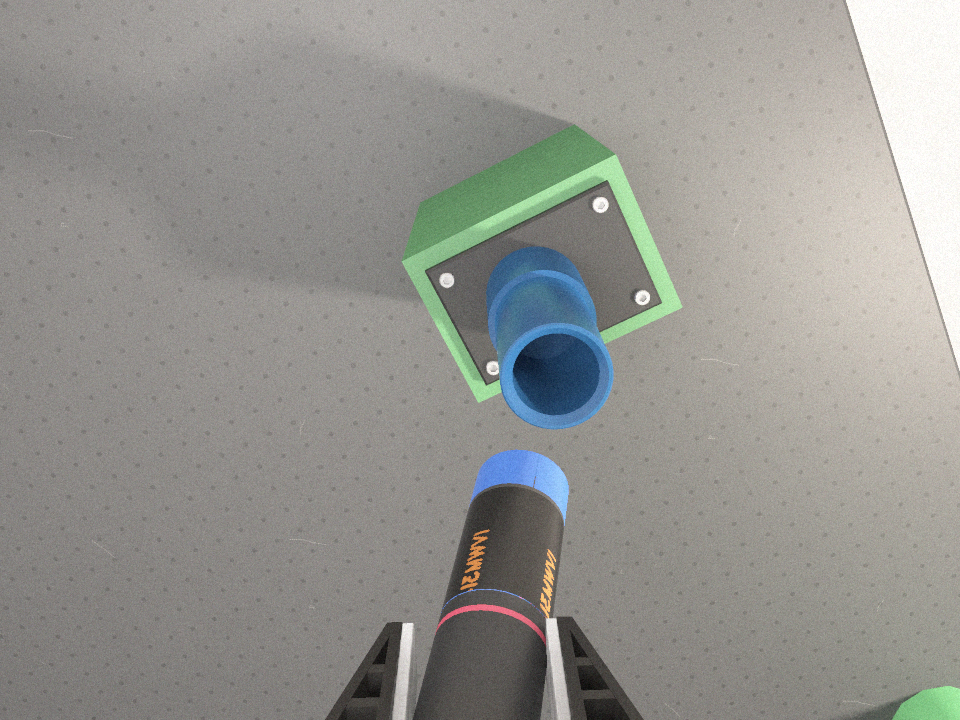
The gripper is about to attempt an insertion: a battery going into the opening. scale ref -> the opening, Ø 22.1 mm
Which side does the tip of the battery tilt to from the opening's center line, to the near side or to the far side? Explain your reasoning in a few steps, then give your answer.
Tip at (522, 485)
50 mm back along its center line: (487, 664)
If it were straight, that would be at (538, 622)
The difference has a component of 40.6 px to the far side
At about 4.73 px/mm, that's 40.6 / 4.73 = 8.6 mm
Its tail end leans asin(8.6 / 50) = 10° that way, so its tip points to the near side
=> Near side
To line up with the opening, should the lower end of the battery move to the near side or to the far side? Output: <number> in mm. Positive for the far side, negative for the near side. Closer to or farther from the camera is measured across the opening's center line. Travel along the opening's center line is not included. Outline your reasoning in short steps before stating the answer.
Tip at (522, 485), opening at (556, 377)
Gap along the axis ≈ 26.7 mm
Pushed straight in, it lands at (516, 436)
Its miss has a component of 50.3 px to the far side
Scale that way ≈ 3.64 px/mm
Offset = 50.3 / 3.64 = 13.8 mm
=> -13.8
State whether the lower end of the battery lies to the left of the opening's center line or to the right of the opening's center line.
Left
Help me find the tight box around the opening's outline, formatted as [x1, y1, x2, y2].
[512, 336, 600, 418]
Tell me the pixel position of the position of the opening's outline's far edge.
(563, 417)
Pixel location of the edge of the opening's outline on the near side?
(549, 336)
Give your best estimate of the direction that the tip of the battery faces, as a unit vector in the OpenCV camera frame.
[0.16, -0.53, 0.84]
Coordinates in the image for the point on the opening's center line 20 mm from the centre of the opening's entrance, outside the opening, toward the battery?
(565, 409)
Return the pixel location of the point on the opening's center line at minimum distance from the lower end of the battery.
(568, 420)
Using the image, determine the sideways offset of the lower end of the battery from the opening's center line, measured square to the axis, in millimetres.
18.7
